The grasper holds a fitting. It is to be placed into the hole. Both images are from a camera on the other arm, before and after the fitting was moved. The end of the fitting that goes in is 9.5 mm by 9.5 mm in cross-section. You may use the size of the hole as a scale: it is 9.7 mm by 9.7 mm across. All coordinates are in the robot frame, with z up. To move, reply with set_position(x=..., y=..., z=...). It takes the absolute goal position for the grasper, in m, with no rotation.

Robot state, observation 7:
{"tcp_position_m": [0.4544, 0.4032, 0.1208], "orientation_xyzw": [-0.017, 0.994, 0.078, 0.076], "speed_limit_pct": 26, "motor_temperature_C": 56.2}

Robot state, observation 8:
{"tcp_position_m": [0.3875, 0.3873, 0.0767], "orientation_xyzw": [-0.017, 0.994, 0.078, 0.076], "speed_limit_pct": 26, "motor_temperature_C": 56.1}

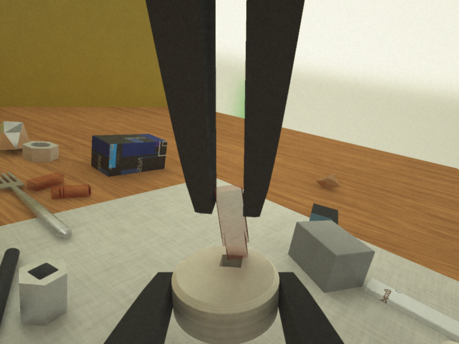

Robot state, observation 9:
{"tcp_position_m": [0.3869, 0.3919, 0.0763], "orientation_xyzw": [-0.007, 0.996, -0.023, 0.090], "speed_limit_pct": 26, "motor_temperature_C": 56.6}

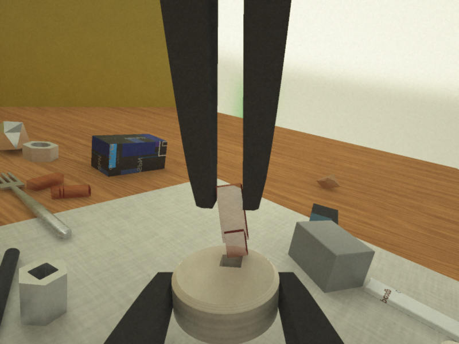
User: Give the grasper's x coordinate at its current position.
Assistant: 0.3869
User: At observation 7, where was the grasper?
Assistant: [0.4544, 0.4032, 0.1208]
